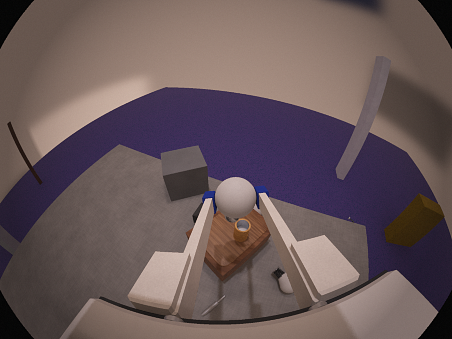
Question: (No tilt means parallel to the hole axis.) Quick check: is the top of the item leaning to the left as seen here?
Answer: No.

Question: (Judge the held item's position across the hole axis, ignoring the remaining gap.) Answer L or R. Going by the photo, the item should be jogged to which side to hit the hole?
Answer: R

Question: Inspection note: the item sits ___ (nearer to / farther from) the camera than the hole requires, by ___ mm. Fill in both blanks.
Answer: Nearer to, 20 mm

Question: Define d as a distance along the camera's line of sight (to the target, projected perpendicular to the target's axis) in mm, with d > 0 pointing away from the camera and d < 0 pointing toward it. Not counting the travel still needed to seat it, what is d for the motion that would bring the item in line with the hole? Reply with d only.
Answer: 20

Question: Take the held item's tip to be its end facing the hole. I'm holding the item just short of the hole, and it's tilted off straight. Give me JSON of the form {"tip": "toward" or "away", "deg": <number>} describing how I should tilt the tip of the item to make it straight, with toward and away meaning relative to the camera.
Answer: {"tip": "toward", "deg": 7.8}
